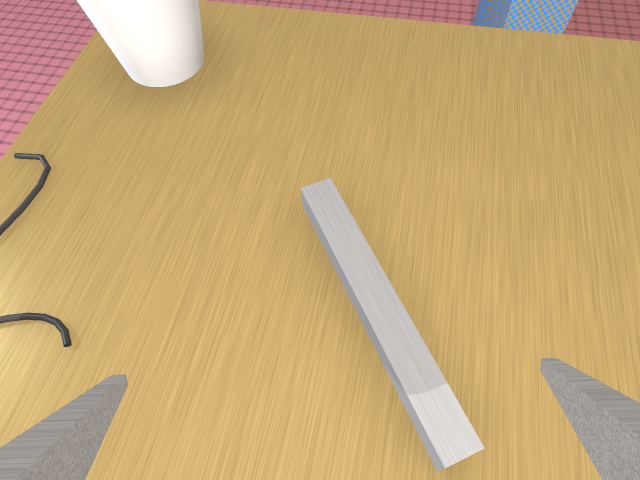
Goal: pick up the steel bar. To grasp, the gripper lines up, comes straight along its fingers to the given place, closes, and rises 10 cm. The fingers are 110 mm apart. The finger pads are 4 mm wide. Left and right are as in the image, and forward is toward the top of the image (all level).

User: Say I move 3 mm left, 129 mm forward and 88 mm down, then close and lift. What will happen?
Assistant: It slips out of the fingers as they lift.

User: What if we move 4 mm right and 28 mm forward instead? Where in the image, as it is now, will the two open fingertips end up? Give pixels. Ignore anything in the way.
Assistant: [160, 285] and [530, 270]

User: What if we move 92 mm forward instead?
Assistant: [181, 130] and [478, 116]
